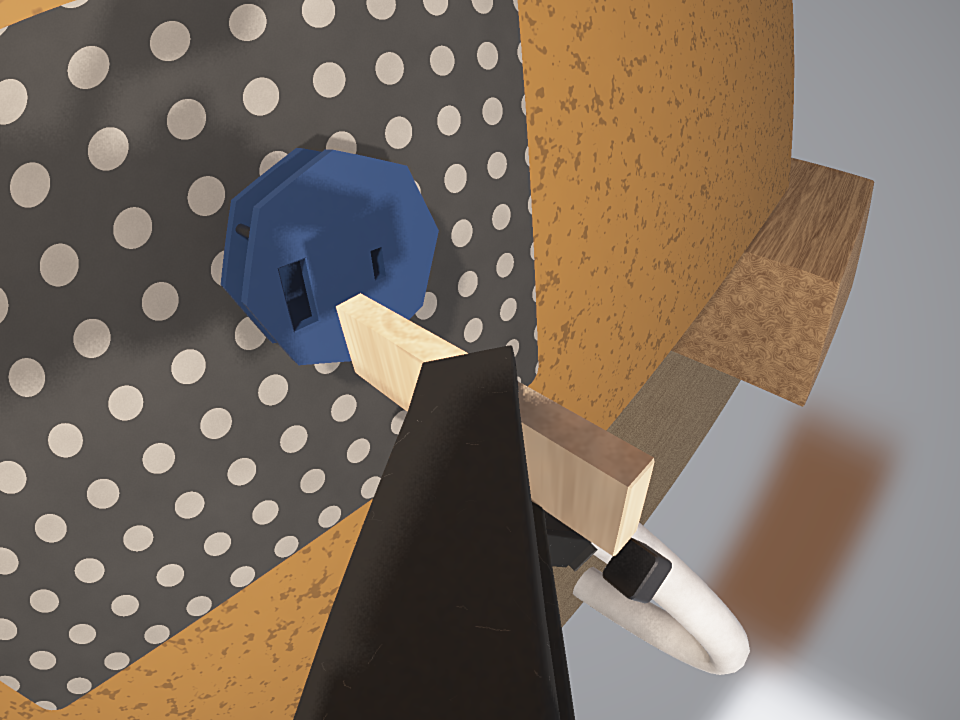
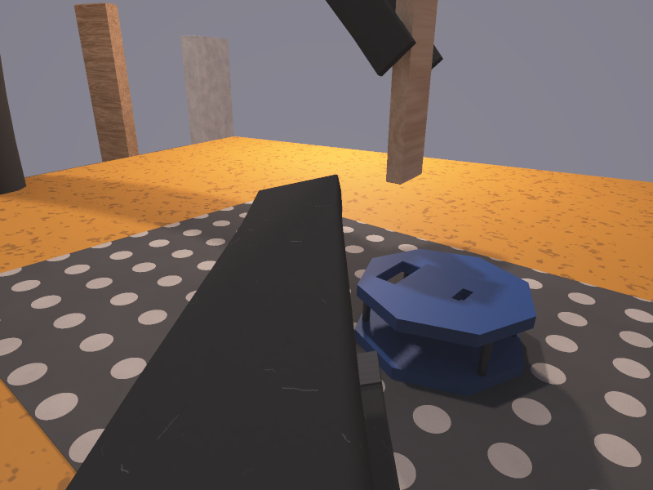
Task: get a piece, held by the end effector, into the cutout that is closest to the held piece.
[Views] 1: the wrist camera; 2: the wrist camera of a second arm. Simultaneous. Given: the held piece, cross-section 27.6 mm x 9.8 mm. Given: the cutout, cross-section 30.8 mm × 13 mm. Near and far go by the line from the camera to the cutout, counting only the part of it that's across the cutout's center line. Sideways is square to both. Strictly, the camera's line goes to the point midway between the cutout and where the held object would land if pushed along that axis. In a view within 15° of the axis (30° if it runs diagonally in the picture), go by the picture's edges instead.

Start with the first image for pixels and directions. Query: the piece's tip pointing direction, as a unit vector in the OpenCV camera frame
[-0.71, -0.40, 0.58]
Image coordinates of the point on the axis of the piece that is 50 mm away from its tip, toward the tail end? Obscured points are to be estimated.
[454, 397]
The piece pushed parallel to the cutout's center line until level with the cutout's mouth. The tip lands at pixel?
[286, 290]
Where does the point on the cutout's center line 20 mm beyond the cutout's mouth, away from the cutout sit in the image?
[320, 308]
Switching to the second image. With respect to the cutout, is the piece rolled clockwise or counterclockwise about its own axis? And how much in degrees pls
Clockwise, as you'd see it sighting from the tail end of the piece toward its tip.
counterclockwise, 5°
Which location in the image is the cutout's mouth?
[399, 271]
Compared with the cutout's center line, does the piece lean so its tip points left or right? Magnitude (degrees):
right, 1°
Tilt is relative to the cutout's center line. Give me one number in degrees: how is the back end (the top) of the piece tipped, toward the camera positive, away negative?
+2°
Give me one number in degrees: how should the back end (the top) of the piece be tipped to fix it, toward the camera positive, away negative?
-2°
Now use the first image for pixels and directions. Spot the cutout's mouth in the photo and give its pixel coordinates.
[299, 295]
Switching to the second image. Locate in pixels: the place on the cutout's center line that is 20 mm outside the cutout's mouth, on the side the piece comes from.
[402, 242]
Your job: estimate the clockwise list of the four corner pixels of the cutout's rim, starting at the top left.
[376, 276], [402, 261], [420, 267], [394, 283]
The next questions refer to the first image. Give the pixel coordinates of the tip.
[356, 333]
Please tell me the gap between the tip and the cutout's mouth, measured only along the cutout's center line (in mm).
58.9 mm
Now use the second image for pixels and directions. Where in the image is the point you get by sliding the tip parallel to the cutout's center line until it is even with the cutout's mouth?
[395, 266]
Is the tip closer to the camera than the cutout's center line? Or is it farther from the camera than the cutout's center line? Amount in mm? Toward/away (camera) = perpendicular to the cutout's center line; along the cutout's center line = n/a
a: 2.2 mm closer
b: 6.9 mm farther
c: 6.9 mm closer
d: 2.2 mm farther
b
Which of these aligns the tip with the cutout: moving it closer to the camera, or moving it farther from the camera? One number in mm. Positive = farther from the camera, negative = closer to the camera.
-6.9
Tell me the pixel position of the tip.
[404, 178]
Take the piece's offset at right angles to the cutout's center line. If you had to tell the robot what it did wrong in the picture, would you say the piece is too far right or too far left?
I'd say it's too far left.
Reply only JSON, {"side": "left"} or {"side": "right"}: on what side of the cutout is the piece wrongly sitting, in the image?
{"side": "left"}
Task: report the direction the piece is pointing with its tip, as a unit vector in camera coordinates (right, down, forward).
[0.00, 0.91, 0.42]
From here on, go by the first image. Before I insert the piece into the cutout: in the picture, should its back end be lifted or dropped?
Lifted
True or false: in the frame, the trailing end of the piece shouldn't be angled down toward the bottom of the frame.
True
